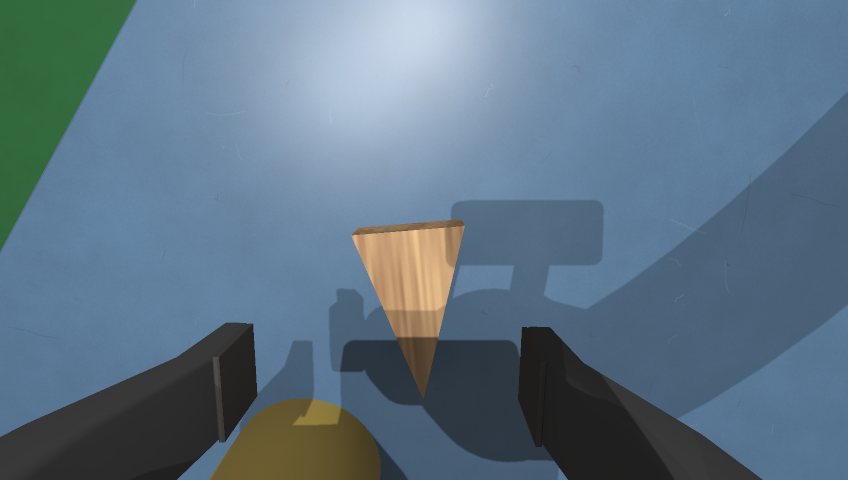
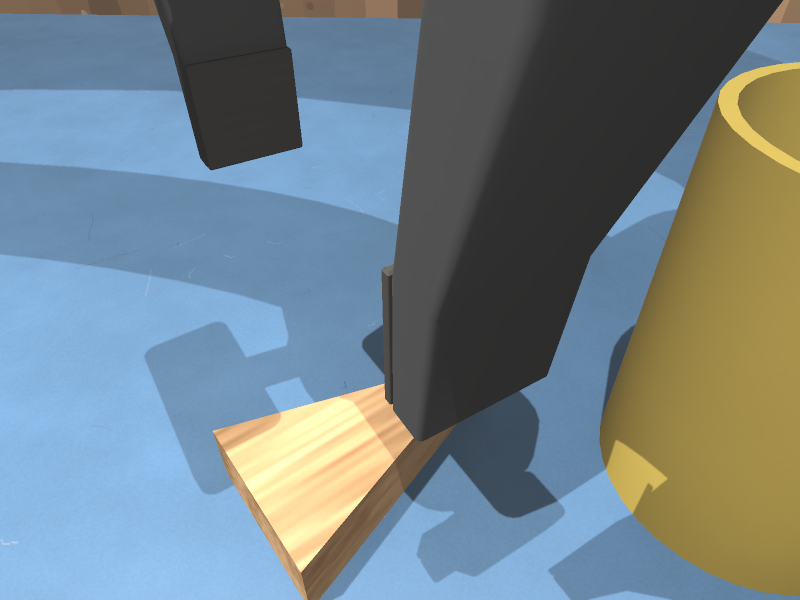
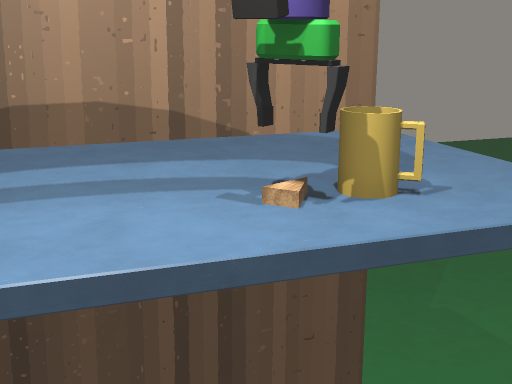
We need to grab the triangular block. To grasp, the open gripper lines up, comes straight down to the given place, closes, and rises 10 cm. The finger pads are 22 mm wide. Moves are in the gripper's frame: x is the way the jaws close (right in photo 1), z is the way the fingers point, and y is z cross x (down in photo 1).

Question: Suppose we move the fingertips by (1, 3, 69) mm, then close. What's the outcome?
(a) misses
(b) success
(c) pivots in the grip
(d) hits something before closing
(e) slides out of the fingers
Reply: b

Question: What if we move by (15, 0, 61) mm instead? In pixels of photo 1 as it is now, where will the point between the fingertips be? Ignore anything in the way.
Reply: (436, 296)

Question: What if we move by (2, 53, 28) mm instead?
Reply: (398, 465)

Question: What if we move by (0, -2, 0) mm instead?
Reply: (387, 354)

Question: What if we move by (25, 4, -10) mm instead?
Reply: (480, 395)
